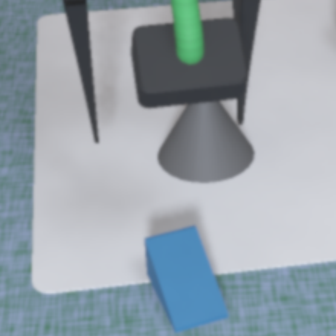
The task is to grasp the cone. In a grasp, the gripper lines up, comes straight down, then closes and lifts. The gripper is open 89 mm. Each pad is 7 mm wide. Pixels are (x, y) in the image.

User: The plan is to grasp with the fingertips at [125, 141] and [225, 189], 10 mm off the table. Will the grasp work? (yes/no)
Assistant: no
